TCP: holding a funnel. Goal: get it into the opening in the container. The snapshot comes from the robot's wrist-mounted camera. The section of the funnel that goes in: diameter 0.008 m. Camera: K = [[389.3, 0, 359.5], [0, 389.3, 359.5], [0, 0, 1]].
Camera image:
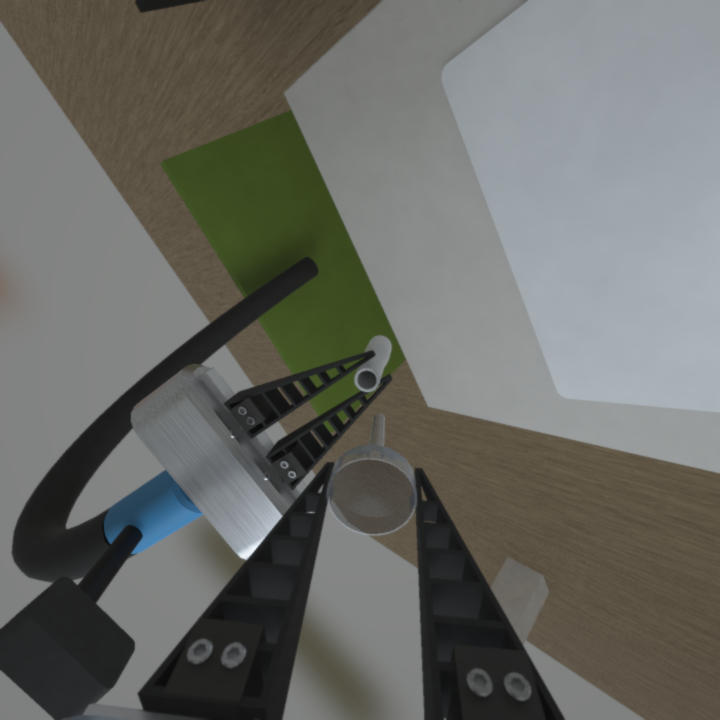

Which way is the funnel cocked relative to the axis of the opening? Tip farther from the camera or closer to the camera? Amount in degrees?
0.3° closer

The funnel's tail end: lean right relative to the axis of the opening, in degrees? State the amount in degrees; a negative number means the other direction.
3.2

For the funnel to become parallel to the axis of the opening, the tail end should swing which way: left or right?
Left

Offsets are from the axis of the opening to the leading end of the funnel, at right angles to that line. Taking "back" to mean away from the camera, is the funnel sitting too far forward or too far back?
too far back

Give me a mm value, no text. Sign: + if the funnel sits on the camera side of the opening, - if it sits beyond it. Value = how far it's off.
-18

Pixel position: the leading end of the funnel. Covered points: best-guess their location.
(379, 418)

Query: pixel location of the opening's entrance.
(366, 380)

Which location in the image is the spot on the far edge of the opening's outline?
(364, 388)

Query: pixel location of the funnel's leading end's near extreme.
(380, 413)

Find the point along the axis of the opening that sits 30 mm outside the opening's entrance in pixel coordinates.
(359, 399)

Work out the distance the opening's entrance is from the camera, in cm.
22.1 cm

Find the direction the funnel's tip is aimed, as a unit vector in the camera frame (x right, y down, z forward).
[0.09, -0.28, 0.95]

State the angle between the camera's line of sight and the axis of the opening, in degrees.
19.7

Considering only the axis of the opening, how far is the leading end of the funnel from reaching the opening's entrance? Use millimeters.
5 mm

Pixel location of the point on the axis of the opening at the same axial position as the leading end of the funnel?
(365, 382)

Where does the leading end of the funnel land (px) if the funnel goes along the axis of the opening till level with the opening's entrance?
(379, 415)
